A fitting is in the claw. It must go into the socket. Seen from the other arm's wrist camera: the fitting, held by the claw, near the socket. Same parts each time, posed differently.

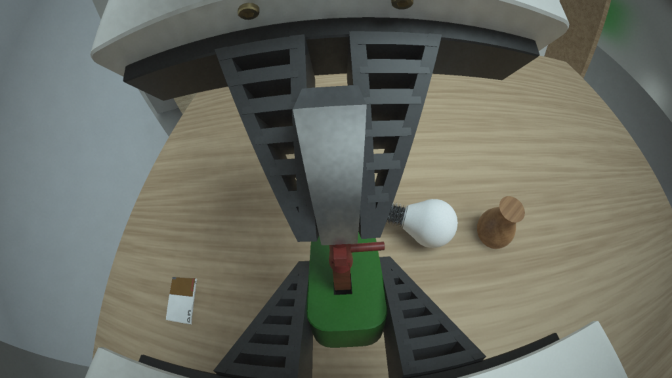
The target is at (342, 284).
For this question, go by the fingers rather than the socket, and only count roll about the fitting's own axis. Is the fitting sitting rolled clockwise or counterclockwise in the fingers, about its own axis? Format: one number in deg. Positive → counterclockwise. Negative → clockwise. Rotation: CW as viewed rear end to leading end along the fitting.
0
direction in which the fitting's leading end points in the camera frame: [0.05, 0.81, 0.58]

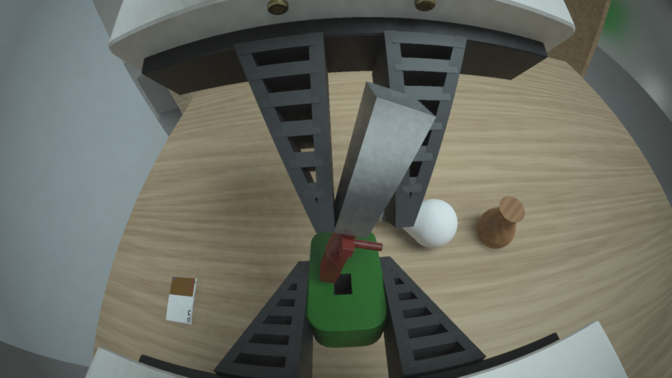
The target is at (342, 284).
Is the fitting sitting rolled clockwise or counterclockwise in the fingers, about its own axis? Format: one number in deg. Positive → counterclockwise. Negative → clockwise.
0
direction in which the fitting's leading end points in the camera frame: [-0.27, 0.80, 0.54]

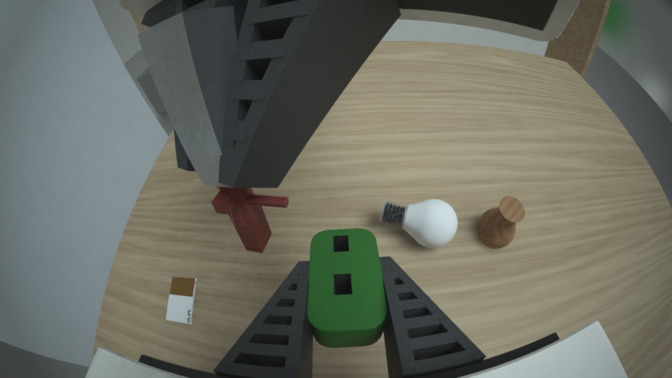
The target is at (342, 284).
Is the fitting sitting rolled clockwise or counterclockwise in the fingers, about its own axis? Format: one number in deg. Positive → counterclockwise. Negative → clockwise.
15
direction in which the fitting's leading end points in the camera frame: [0.09, 0.79, 0.61]

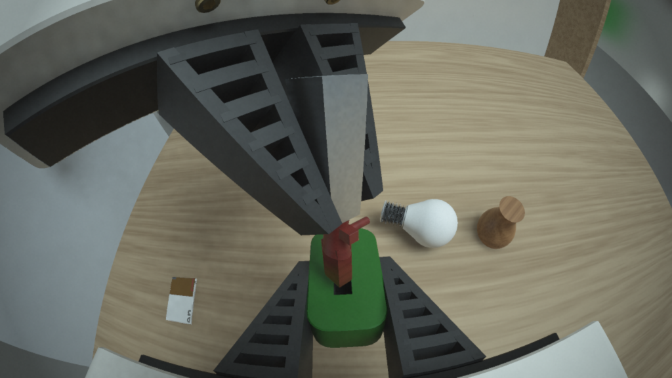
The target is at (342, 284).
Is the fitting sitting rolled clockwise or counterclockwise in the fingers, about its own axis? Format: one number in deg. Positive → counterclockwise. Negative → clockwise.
-8
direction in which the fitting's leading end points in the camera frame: [0.05, 0.90, 0.43]

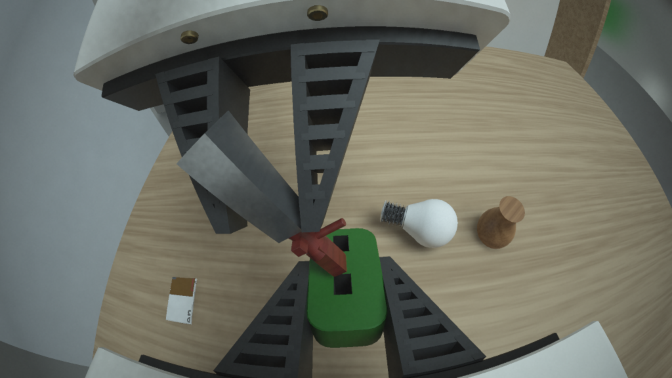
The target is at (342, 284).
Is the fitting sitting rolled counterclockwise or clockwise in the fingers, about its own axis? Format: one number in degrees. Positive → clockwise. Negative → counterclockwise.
0
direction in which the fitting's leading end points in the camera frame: [0.57, 0.66, 0.48]

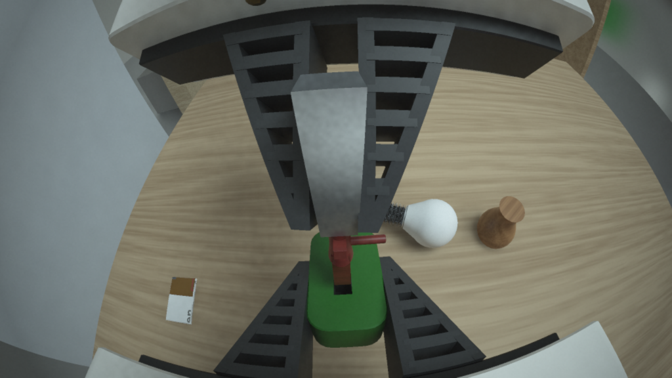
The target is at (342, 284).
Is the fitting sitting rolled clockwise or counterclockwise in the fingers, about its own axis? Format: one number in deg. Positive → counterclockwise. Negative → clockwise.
7
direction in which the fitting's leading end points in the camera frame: [0.05, 0.81, 0.59]

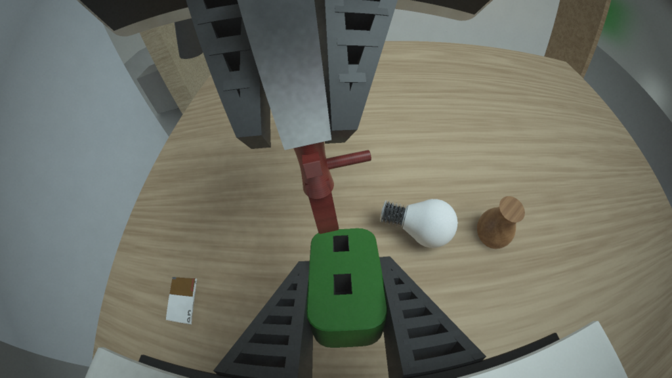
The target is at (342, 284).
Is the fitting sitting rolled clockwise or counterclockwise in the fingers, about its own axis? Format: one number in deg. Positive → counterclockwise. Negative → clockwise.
0
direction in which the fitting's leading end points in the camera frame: [0.15, 0.80, 0.57]

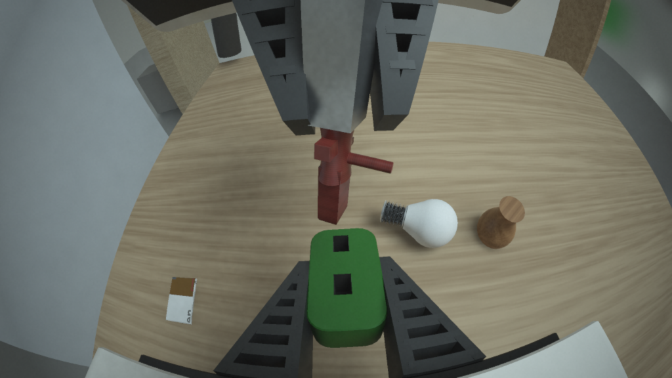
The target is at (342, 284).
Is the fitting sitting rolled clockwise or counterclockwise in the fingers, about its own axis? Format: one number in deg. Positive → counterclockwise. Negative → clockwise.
-22
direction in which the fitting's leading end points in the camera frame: [-0.05, 0.83, 0.55]
